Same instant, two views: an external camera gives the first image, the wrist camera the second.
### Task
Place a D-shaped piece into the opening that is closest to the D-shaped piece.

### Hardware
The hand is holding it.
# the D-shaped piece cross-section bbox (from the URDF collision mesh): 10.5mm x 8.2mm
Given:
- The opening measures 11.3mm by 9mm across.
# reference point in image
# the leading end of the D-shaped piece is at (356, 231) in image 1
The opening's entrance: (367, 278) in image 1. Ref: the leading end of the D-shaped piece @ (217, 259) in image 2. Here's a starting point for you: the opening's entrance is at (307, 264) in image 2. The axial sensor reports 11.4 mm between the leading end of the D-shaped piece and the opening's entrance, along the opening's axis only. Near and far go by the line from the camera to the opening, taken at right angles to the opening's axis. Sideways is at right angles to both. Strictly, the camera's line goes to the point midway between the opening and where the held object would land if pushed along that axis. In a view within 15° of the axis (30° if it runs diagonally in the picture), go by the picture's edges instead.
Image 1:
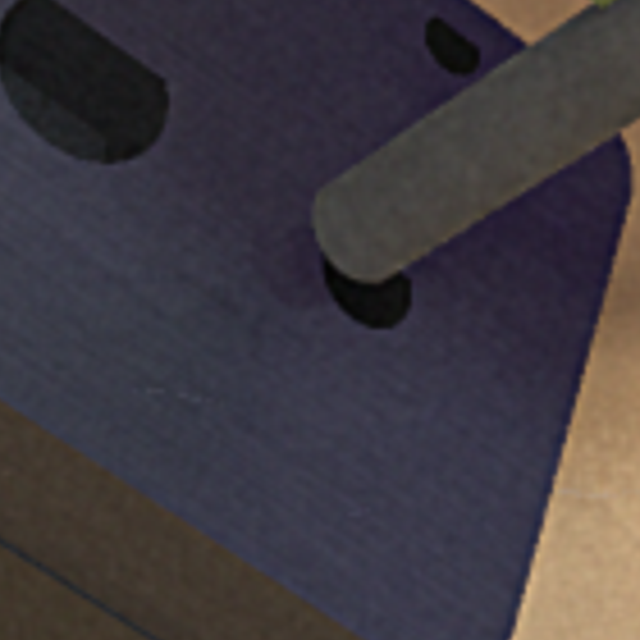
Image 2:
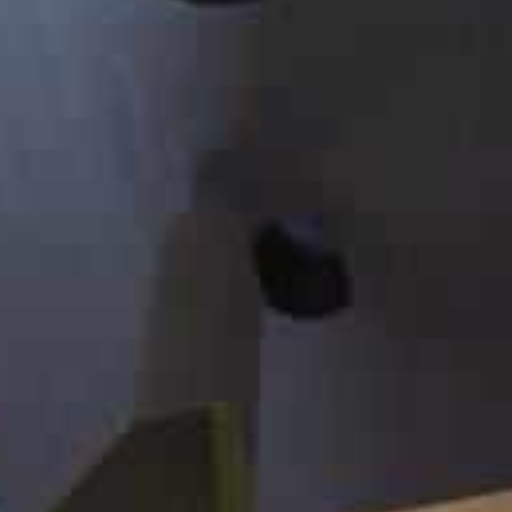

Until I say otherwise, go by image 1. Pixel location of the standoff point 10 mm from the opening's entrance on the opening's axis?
(426, 237)
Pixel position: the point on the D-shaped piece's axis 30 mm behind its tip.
(566, 93)
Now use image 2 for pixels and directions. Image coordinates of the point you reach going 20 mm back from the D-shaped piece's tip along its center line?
(205, 391)
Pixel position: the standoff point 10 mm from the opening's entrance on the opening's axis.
(306, 317)
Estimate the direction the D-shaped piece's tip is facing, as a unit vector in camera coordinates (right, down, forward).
[-0.01, -0.32, 0.95]
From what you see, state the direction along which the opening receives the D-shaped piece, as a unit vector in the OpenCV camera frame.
[-0.01, -0.28, 0.96]
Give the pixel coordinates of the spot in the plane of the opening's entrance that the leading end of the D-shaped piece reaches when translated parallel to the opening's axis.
(224, 202)
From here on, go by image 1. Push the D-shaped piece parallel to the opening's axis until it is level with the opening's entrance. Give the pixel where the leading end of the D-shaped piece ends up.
(290, 279)
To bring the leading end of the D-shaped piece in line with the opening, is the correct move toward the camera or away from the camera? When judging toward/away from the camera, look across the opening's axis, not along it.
Away
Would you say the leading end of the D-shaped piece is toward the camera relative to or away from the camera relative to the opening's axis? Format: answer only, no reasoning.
Toward
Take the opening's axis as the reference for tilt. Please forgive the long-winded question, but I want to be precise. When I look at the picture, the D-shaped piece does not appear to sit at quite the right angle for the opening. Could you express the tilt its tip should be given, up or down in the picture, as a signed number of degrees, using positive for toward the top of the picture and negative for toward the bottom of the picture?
-2°
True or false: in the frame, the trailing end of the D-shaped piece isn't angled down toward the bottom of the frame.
False
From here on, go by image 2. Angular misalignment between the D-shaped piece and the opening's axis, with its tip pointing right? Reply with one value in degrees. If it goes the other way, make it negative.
-1
